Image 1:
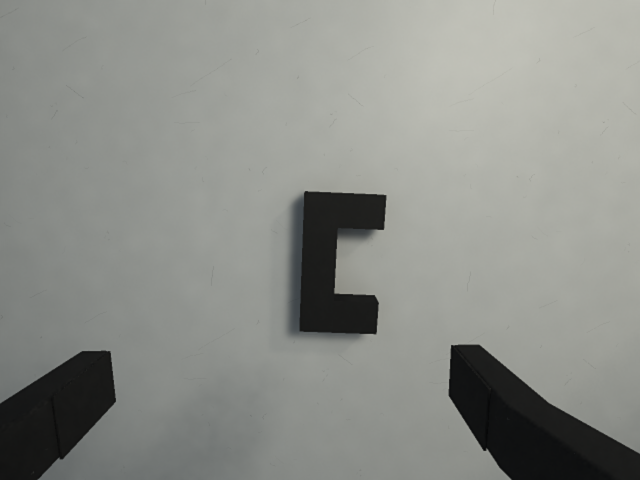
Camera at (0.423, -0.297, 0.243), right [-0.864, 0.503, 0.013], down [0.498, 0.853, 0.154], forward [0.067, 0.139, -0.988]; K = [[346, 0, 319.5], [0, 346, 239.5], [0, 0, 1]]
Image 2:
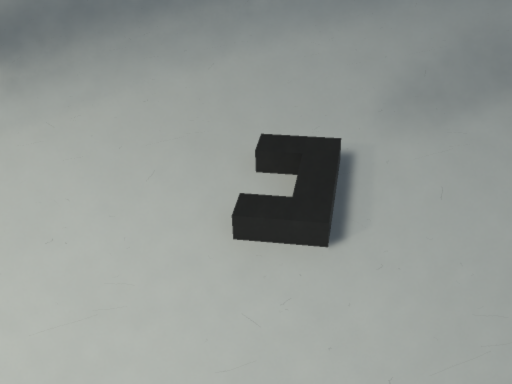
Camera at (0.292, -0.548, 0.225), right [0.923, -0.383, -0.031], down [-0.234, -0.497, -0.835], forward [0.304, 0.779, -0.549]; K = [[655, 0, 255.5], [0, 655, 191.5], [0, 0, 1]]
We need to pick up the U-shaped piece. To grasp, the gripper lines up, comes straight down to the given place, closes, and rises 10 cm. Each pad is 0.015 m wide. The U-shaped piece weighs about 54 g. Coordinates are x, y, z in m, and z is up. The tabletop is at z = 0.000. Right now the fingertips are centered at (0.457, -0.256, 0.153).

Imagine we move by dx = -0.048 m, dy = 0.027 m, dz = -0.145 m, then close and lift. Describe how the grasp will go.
A finger hits the U-shaped piece on the way in.

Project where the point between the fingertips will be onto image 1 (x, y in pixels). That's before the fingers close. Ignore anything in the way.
(381, 260)

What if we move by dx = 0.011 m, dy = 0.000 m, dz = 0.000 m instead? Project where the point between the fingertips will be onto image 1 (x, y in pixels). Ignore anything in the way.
(250, 391)

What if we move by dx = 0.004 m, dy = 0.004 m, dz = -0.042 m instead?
(289, 329)

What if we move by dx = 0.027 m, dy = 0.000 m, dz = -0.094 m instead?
(256, 305)

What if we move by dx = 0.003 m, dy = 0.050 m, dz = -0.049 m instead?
(344, 407)

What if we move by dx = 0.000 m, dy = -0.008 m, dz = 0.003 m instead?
(267, 356)
